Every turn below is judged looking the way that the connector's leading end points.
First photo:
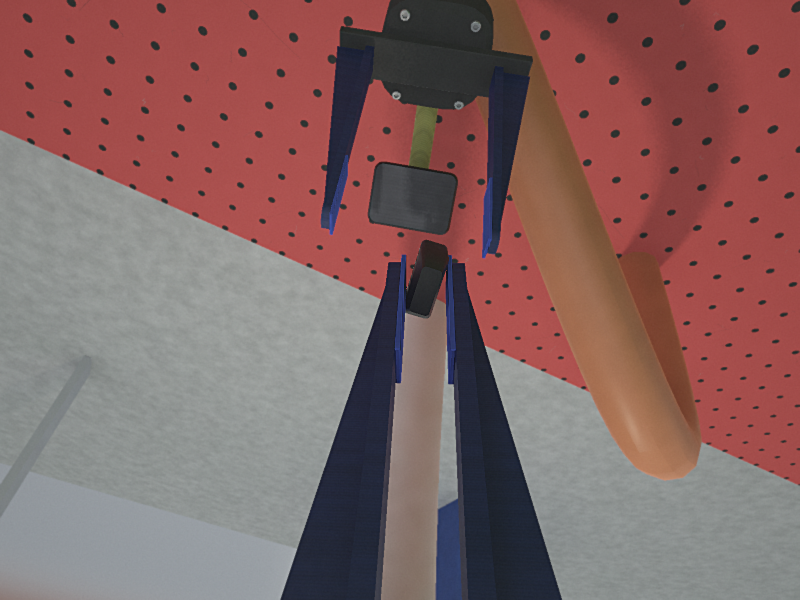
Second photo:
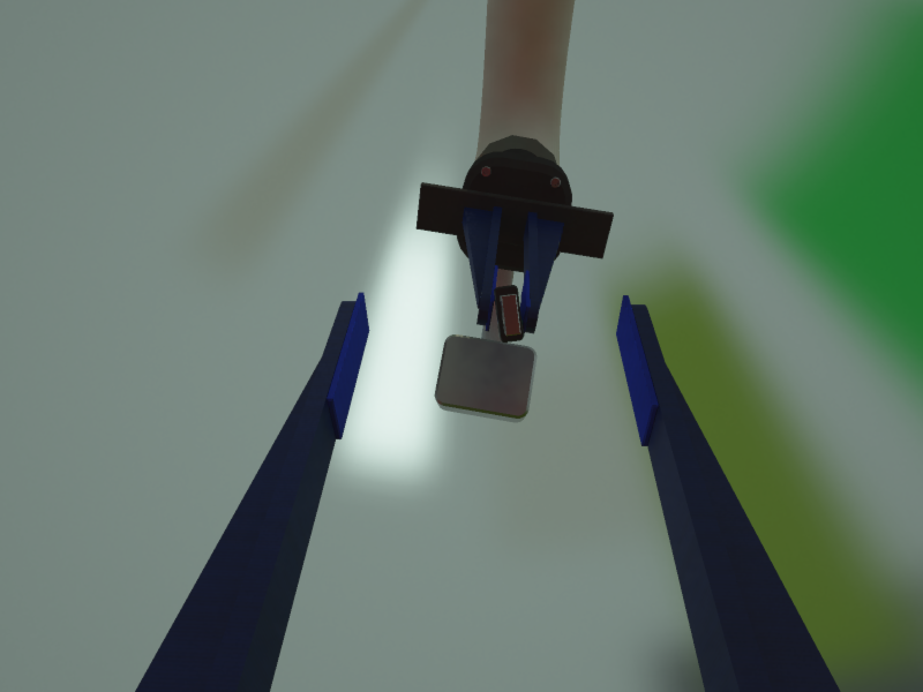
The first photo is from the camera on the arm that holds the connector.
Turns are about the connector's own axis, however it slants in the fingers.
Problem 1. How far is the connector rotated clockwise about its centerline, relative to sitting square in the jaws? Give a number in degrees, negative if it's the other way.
+16.6

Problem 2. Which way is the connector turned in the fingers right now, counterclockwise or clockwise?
clockwise
